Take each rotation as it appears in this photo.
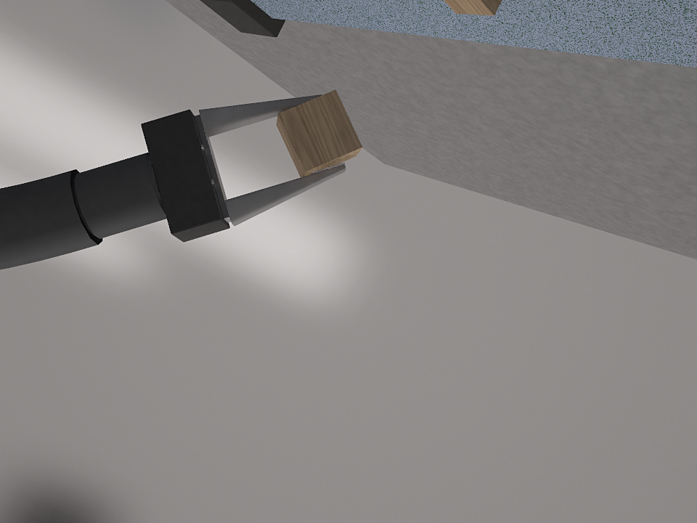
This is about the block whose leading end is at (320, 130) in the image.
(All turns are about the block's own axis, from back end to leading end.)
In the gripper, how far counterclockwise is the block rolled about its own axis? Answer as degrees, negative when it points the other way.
+9
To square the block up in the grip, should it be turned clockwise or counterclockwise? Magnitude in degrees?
9 degrees clockwise
